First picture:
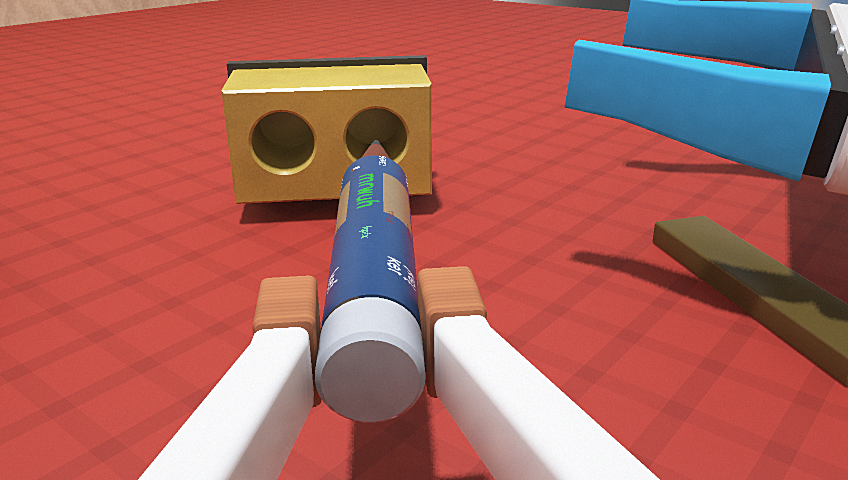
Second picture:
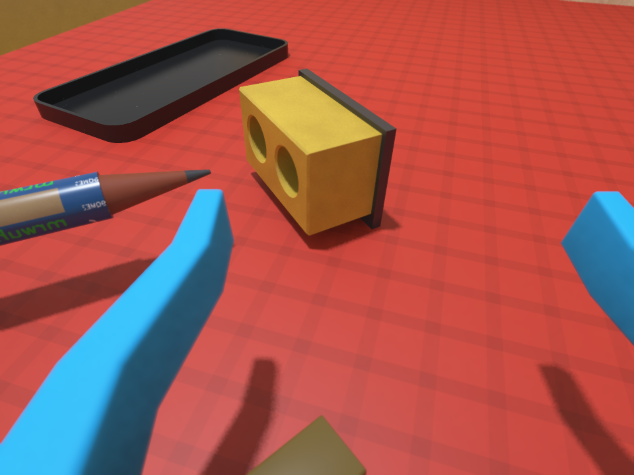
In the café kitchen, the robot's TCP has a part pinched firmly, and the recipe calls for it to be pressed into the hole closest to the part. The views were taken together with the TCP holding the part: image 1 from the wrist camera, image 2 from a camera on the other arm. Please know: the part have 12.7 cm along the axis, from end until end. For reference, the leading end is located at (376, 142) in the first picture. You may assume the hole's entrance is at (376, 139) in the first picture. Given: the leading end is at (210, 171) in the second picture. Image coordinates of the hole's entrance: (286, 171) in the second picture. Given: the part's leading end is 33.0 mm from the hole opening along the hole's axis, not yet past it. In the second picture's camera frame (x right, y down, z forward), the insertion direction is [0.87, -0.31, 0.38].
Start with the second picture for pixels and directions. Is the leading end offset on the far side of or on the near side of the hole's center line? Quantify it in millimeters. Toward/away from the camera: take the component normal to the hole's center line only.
near side, 3.6 mm
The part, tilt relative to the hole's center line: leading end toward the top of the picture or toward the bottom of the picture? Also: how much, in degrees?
down, 2°
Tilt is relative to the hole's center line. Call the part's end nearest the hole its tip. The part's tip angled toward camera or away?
toward
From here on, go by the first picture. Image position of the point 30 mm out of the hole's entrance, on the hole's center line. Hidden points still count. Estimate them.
(381, 166)
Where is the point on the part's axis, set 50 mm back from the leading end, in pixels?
(374, 201)
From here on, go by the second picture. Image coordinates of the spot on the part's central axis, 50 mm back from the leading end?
(74, 202)
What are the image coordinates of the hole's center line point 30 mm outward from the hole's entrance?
(221, 189)
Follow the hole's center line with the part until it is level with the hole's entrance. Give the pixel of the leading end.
(283, 152)
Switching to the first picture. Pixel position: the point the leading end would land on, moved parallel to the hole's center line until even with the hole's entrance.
(371, 115)
